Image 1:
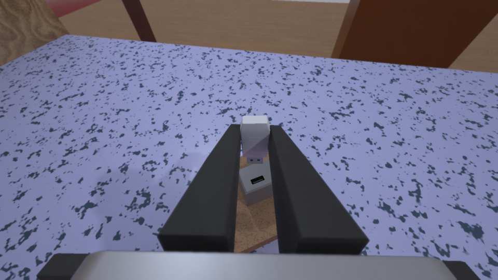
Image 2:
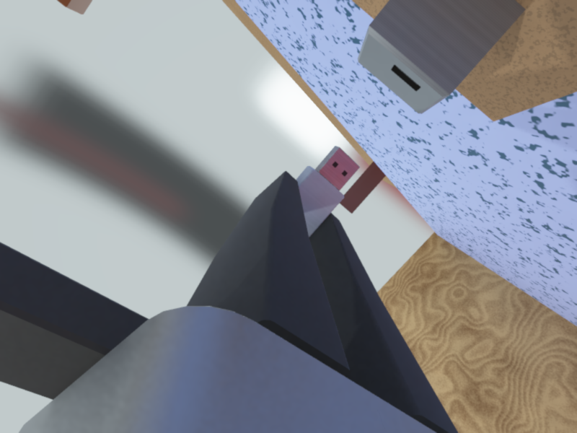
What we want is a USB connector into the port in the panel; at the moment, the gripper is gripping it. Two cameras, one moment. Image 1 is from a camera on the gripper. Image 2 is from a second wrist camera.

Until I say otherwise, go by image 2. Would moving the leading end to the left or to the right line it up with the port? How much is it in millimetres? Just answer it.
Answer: Left, 2.5 mm

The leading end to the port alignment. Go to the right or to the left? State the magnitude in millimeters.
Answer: Left, 2.5 mm

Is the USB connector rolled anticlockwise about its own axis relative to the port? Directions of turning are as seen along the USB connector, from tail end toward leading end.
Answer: No

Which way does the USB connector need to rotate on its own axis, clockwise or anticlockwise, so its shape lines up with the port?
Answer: Anticlockwise
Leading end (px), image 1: (255, 161)
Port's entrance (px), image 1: (257, 179)
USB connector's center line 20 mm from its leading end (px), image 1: (255, 146)
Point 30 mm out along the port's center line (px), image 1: (257, 163)
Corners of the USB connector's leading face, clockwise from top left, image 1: (247, 159), (262, 159), (262, 164), (247, 164)
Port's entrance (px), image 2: (405, 78)
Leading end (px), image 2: (347, 156)
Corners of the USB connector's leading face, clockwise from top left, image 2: (335, 145), (339, 146), (360, 167), (355, 165)
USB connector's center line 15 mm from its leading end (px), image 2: (321, 186)
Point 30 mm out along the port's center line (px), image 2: (350, 143)
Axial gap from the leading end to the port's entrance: 34.2 mm
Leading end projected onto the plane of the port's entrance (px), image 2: (410, 82)
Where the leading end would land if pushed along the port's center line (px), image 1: (255, 180)
